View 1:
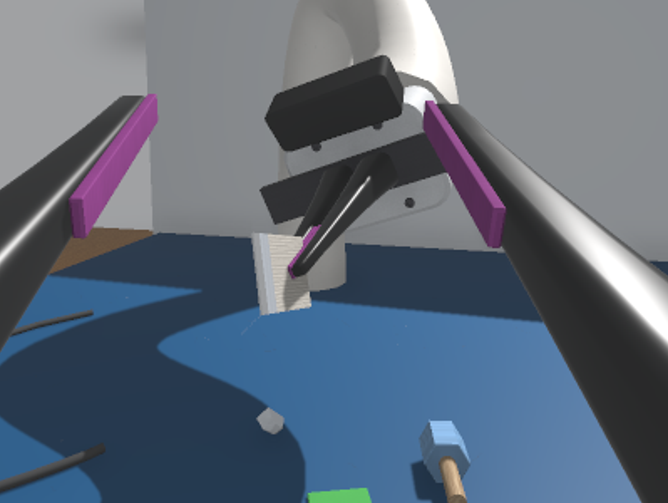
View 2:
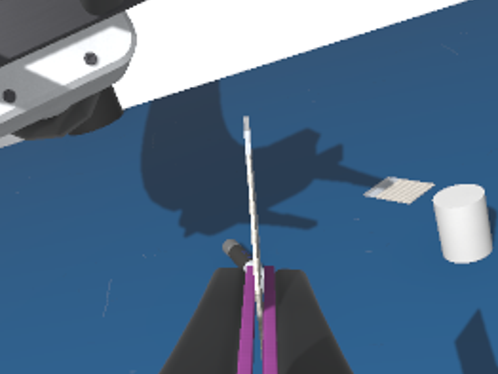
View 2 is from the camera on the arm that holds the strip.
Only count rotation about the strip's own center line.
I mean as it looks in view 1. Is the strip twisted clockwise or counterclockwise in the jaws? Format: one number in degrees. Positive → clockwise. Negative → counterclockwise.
4.7
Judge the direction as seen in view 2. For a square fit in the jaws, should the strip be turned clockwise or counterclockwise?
Clockwise
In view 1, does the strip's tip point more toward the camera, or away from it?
Toward
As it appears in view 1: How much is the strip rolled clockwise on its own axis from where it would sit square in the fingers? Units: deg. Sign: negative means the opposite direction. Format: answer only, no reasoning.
4.7
